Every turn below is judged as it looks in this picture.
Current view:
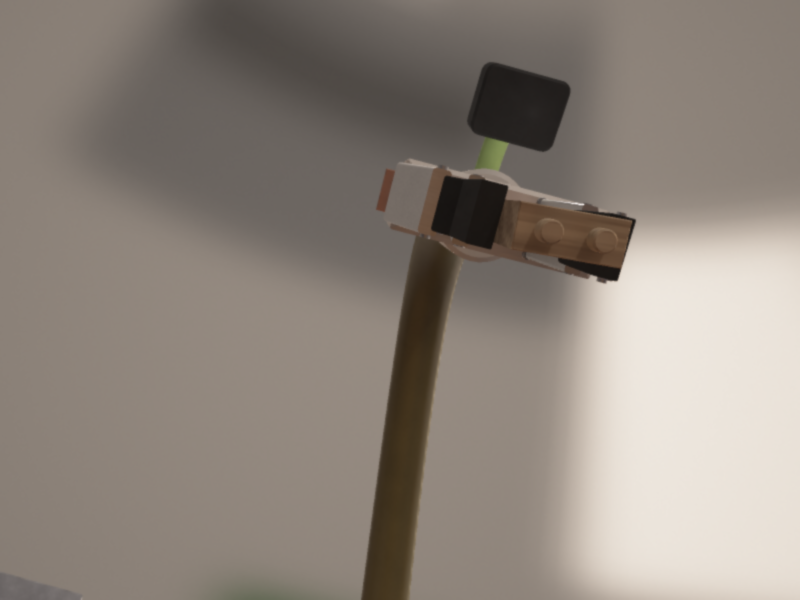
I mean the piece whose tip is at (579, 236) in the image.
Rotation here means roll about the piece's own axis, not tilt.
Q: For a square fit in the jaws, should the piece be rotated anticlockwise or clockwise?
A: Clockwise
